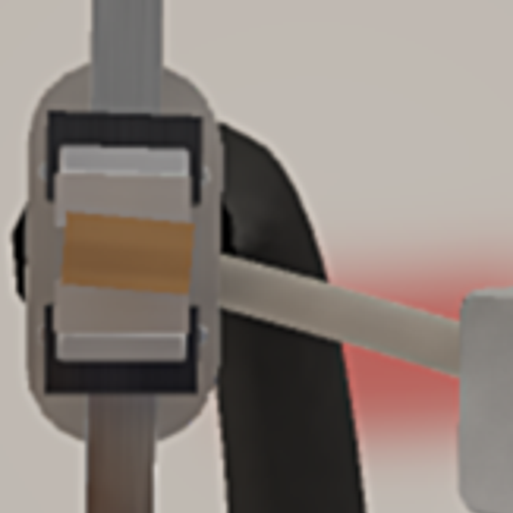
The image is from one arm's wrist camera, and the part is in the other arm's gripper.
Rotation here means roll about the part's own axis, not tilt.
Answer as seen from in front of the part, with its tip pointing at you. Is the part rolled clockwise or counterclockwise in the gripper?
clockwise

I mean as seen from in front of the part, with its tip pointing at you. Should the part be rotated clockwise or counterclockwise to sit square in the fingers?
counterclockwise
